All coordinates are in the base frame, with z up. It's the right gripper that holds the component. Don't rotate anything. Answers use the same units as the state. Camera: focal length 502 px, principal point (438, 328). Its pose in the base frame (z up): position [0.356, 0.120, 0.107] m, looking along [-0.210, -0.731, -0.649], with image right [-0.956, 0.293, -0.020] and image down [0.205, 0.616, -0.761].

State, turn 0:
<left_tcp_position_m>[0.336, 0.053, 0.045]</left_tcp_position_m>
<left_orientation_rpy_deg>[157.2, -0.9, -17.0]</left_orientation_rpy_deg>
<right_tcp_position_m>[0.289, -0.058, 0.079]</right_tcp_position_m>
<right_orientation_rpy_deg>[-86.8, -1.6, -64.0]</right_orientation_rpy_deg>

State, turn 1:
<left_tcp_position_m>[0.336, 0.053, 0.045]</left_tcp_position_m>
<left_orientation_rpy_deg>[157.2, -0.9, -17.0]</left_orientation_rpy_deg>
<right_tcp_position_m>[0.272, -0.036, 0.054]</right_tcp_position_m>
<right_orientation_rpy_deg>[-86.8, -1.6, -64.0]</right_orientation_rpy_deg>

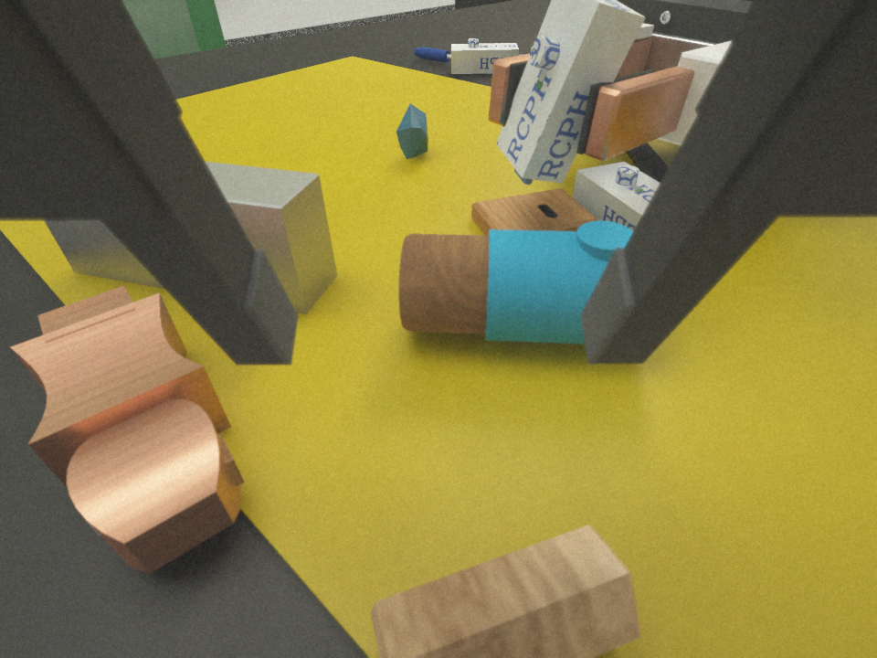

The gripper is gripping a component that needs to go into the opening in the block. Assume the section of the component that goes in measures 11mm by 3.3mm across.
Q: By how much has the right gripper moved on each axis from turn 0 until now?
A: [-0.017, 0.022, -0.025]
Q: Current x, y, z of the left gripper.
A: [0.336, 0.053, 0.045]
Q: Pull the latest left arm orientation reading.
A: [157.2, -0.9, -17.0]
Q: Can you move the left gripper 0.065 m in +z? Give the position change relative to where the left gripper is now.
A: [0.000, 0.000, 0.065]
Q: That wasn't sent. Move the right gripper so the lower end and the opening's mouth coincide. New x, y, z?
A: [0.255, -0.043, 0.034]
